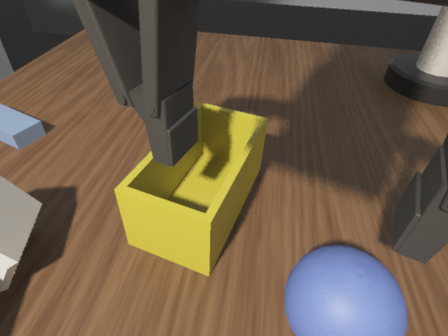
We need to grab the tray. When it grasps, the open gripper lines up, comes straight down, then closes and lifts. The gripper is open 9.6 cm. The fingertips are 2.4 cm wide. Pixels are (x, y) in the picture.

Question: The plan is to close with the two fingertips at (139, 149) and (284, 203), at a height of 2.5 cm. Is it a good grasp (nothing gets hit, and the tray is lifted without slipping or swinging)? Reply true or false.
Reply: true
